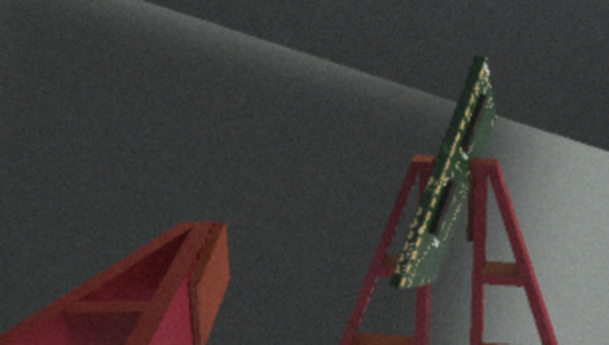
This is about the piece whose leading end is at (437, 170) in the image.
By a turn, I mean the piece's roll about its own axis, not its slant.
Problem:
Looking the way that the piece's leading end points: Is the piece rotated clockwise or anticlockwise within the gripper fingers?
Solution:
anticlockwise
